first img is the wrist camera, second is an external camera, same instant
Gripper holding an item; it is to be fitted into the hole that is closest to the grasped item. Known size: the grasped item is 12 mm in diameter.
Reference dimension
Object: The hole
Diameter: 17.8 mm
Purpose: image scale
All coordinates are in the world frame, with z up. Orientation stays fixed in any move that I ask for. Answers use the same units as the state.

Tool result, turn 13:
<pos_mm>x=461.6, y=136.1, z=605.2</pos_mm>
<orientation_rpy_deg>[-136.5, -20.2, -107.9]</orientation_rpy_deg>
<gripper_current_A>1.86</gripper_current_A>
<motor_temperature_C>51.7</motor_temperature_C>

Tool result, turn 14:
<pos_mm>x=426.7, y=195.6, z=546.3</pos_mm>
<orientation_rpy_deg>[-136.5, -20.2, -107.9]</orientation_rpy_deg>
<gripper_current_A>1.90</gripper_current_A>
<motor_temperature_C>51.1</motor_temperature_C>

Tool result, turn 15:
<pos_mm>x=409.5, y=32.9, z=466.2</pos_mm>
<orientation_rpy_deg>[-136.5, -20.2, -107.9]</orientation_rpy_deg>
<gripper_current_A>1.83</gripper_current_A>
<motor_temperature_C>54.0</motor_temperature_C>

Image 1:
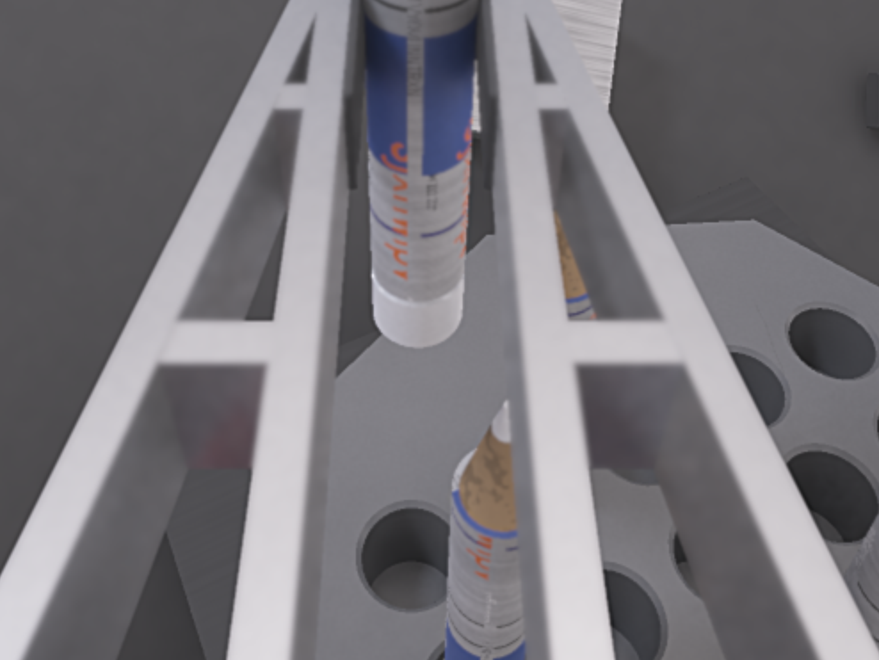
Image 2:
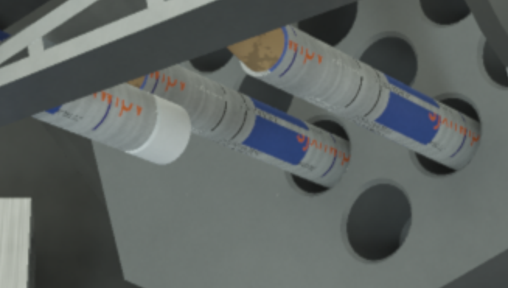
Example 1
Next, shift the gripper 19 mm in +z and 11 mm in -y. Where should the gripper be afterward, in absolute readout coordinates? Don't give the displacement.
x=409.5, y=21.9, z=485.2

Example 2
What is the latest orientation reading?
[-136.5, -20.2, -107.9]

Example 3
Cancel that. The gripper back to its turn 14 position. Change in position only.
x=17.2, y=162.7, z=80.1
